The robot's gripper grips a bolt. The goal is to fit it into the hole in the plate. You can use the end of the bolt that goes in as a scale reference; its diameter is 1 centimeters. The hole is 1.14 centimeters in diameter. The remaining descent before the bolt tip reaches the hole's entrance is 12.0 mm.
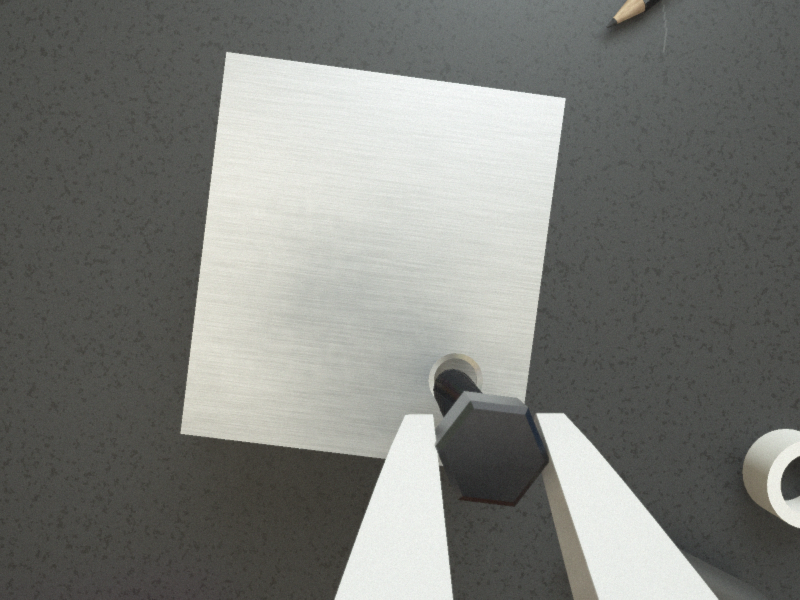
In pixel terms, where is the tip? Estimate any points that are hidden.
[452, 388]
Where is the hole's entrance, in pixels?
[455, 380]
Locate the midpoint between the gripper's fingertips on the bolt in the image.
[483, 423]
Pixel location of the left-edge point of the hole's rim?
[434, 380]
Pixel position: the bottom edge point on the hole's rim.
[455, 401]
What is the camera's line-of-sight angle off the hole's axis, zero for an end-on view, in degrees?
10
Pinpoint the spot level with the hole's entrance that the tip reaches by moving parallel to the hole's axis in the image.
[448, 381]
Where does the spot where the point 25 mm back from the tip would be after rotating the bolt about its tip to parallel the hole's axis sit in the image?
[464, 407]
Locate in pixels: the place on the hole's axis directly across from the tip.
[460, 387]
